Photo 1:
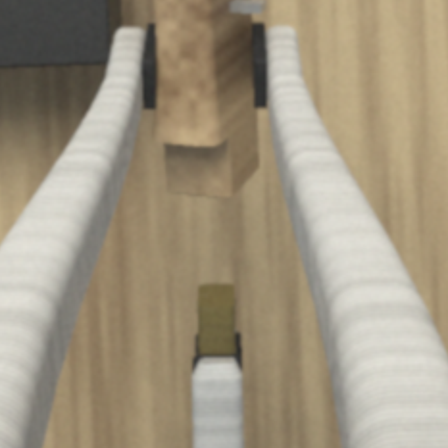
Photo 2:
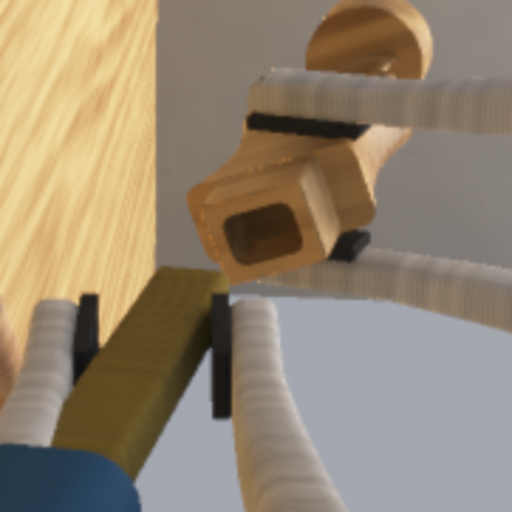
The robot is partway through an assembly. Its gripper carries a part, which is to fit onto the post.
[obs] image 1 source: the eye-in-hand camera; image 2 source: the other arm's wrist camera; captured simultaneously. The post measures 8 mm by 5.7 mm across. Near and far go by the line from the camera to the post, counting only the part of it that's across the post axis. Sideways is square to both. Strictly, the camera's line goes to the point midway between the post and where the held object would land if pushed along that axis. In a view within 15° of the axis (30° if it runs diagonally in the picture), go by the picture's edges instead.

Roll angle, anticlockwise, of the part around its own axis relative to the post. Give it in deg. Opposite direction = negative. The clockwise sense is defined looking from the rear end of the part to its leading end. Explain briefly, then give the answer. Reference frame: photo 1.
Across its leading end, its midline runs from (182, 177) to (247, 183)
Matched to the post, that would run from (179, 181) to (249, 178)
So it's rolled about 21° clockwise
=> -21
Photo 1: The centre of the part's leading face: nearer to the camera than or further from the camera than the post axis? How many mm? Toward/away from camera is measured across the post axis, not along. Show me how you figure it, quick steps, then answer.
Photo 1: leading end at (214, 180), post at (216, 295)
Photo 2: leading end at (262, 234), post at (191, 293)
Let g be the gap along the axis, d the offset away from photo 1's camera, and s the offset to the right in photo 1
s ≈ 0.1 mm
In photo 1 it looks 16.5 mm out along the axis: 0.9 g + 0.44 d = 16.5
In photo 2 it looks 3.3 mm across the axis (right is positive): -0.88 d + 0.48 s = 3.3
Solving: g = 20.1 mm, d = -3.7 mm
=> 3.7 mm nearer
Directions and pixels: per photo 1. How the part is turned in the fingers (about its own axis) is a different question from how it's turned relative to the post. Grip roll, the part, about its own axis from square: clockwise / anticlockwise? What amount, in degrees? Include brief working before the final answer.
Across its leading end, its midline runs from (182, 177) to (247, 183)
Square in the fingers, that would run from (179, 181) to (249, 178)
So it's rolled about 21° clockwise
=> 21 degrees clockwise
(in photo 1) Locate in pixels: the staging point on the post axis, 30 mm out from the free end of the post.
(211, 108)
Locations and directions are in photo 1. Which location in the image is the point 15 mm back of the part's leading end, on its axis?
(208, 82)
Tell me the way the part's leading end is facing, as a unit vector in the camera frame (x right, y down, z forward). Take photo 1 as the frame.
[0.04, 0.96, 0.26]
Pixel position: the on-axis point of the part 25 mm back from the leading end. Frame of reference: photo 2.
(304, 164)
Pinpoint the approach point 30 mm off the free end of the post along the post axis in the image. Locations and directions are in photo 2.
(248, 203)
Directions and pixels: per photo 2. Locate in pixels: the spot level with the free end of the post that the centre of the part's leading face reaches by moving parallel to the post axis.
(225, 298)
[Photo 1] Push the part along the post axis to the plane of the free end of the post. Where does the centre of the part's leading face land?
(217, 306)
